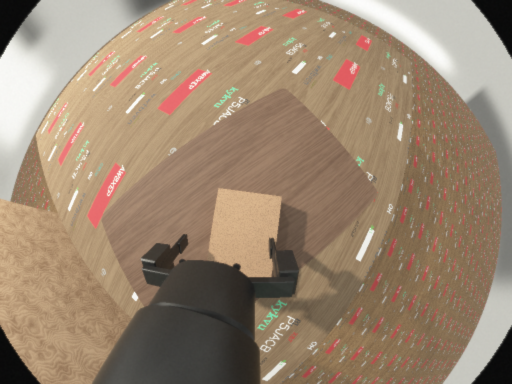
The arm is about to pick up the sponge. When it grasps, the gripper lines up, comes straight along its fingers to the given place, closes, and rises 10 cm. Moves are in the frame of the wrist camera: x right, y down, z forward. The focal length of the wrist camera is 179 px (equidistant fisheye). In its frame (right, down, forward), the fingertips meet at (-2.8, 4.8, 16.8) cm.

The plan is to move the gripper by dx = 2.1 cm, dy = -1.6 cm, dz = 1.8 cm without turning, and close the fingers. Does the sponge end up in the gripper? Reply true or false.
true

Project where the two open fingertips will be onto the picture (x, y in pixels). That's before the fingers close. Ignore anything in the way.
(211, 221) and (287, 223)

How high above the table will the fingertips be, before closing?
1.7 cm

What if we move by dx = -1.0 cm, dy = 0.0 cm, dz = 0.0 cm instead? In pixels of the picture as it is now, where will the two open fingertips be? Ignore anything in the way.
(179, 238) and (258, 242)

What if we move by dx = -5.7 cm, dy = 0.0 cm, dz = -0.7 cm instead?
(139, 236) and (208, 243)
